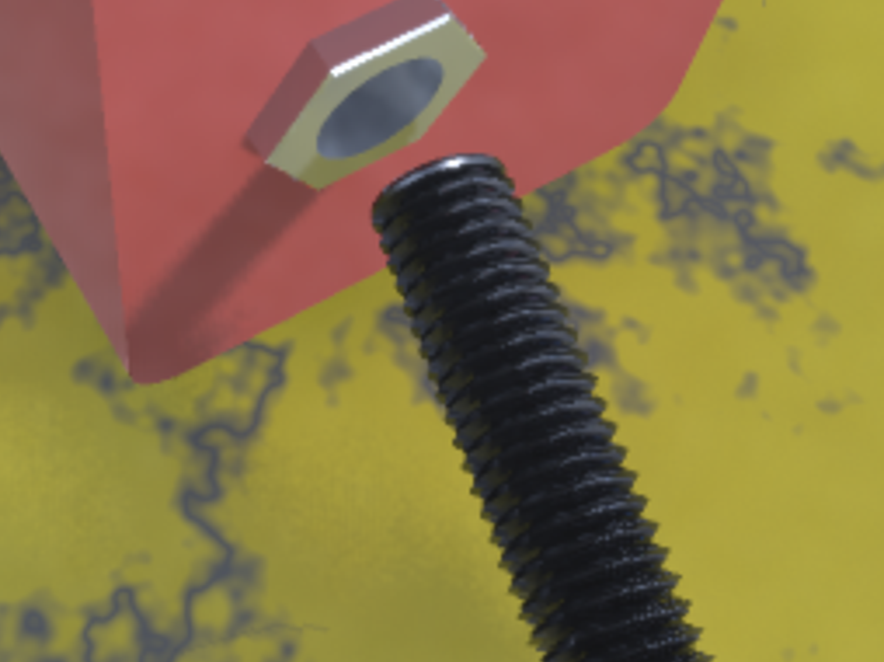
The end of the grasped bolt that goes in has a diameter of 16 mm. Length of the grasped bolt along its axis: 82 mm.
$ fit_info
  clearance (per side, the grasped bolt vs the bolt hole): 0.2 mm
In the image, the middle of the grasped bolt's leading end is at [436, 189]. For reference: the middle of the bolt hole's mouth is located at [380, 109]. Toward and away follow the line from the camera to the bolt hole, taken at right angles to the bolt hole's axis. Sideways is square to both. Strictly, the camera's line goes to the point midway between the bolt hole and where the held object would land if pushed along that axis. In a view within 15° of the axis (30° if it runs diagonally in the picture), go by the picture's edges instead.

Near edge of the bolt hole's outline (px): [361, 84]
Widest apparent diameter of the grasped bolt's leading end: 135 px
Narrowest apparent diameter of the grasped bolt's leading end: 55 px
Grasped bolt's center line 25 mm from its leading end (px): [520, 400]
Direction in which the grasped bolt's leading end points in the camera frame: [-0.27, -0.85, 0.45]
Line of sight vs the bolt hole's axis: 66°
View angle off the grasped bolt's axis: 66°
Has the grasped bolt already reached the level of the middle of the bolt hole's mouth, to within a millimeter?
No
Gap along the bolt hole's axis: 10.5 mm
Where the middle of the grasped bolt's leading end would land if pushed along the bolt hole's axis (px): [384, 117]
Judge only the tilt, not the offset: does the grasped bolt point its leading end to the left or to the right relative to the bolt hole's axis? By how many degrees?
13° right
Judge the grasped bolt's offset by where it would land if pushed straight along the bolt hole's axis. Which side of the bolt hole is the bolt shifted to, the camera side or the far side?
The far side, 2.4 mm.
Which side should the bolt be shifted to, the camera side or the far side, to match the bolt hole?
The camera side, 2.4 mm.
